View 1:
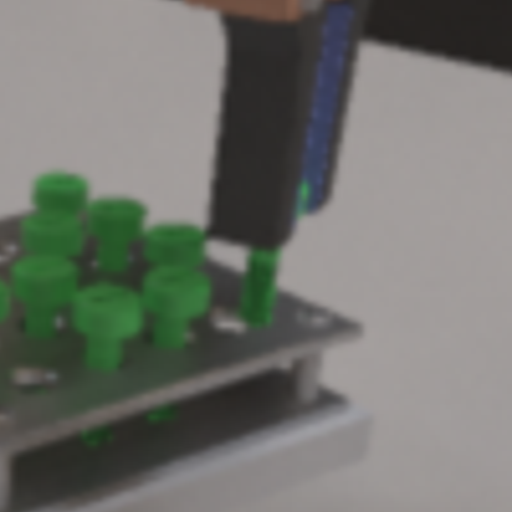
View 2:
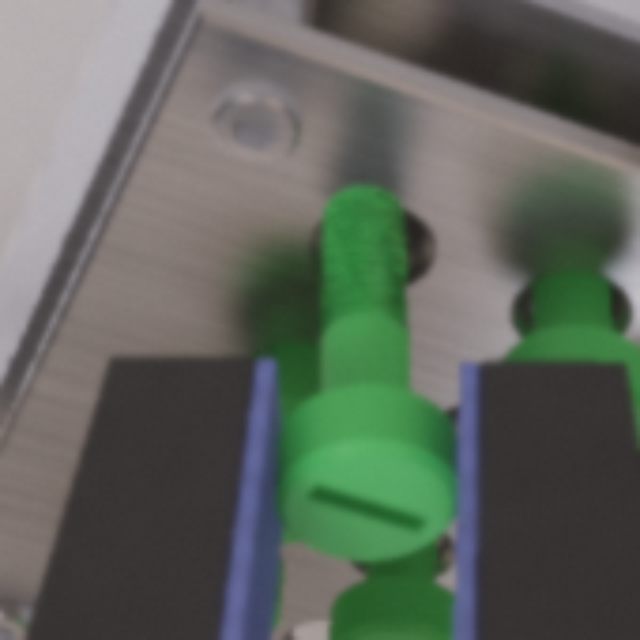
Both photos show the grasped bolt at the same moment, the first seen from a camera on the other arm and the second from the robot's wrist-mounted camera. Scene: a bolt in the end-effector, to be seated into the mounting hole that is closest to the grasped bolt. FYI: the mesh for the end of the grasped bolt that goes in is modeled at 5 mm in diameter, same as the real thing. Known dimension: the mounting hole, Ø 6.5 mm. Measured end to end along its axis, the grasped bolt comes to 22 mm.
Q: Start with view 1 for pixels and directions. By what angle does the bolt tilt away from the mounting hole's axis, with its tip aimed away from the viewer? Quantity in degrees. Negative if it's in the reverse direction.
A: 4
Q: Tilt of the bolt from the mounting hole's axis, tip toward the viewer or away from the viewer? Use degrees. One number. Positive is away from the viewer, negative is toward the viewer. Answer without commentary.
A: 4
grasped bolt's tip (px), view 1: (254, 320)
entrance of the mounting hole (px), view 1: (233, 318)
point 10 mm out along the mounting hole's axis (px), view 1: (242, 256)
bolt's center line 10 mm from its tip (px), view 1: (263, 259)
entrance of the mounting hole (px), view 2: (373, 247)
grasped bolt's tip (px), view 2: (363, 214)
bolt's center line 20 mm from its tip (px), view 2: (367, 476)
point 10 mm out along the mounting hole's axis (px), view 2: (364, 371)
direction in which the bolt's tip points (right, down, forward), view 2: [-0.06, -0.64, 0.77]
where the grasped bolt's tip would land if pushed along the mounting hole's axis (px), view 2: (363, 210)
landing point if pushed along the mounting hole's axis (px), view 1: (253, 322)
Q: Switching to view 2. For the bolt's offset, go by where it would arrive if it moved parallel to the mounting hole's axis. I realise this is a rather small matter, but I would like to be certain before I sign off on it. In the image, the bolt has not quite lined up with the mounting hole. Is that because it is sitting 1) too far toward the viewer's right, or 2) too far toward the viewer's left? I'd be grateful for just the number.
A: 2
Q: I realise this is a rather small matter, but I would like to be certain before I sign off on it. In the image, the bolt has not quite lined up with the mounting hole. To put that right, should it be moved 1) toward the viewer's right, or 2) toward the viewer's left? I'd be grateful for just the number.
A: 1
